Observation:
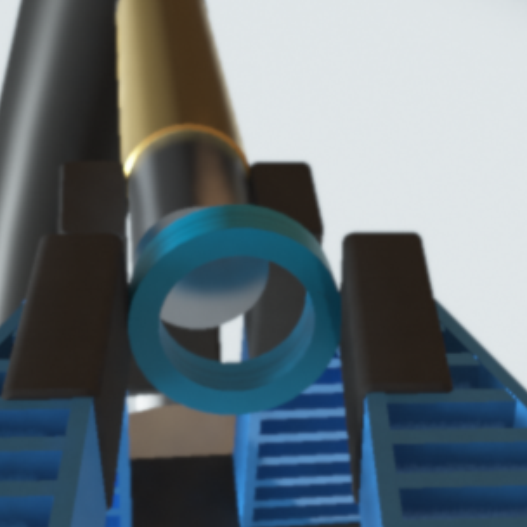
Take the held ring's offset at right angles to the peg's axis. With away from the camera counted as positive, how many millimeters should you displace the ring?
1.5 mm
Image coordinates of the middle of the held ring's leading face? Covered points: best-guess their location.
(232, 298)
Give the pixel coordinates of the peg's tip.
(201, 269)
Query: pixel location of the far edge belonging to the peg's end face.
(211, 327)
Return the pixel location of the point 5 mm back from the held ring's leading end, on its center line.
(236, 318)
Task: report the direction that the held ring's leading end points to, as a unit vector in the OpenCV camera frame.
[-0.17, -0.50, 0.85]
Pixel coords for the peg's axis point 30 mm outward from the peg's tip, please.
(219, 393)
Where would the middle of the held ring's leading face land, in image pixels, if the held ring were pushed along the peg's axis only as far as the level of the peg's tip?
(224, 255)
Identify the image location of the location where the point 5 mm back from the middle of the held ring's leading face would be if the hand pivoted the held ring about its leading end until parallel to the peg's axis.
(236, 318)
